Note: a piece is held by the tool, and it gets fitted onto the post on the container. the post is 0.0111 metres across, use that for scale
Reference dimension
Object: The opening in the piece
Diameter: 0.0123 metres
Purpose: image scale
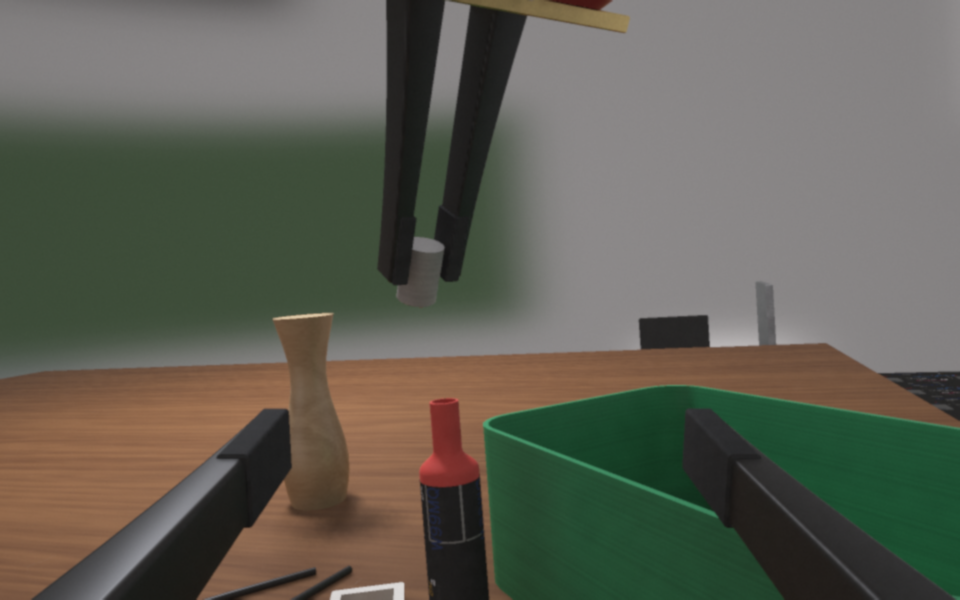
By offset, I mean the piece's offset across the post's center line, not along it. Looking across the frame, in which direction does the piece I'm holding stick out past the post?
To the left.
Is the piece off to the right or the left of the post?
It's off to the left.
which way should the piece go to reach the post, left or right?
right
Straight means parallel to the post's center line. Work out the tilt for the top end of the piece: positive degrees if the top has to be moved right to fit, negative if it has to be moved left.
-12°
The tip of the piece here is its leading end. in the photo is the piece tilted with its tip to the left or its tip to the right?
left
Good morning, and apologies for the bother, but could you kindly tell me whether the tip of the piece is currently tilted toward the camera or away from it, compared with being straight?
Away
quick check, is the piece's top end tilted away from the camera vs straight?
no
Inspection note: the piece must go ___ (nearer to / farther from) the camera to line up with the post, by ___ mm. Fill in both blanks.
Nearer to, 13 mm
